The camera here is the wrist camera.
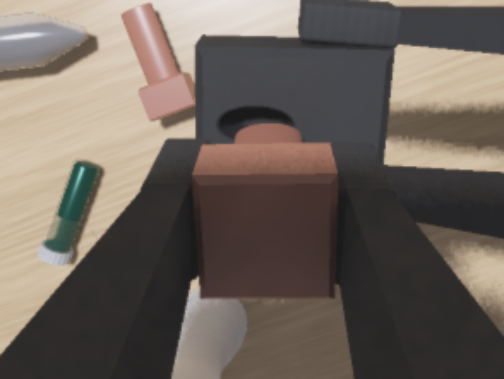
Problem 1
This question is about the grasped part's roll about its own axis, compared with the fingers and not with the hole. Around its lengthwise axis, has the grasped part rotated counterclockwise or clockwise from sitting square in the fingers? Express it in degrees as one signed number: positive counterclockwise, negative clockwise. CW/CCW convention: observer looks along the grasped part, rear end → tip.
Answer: 2
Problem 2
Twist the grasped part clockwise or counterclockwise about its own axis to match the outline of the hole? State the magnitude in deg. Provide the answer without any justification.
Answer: Clockwise, 3°
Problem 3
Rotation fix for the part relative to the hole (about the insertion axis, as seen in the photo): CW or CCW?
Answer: CW
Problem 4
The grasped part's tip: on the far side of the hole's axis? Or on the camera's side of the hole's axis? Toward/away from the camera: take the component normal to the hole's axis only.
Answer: Far side
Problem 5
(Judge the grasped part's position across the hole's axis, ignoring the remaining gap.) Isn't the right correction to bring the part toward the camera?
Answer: Yes
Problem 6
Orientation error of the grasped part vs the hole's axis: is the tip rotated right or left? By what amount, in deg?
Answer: 0°
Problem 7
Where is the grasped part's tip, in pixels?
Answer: x=268, y=136
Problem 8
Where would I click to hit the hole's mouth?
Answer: x=255, y=126
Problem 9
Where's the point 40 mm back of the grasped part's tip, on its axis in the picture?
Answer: x=266, y=226
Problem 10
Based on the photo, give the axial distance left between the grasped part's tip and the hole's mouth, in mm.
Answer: 1.8 mm
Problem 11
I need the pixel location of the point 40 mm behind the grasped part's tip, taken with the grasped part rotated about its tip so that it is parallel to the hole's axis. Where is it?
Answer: x=266, y=226
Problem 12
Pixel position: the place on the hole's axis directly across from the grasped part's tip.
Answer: x=255, y=128
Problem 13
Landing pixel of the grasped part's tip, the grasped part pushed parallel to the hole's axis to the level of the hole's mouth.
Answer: x=268, y=134
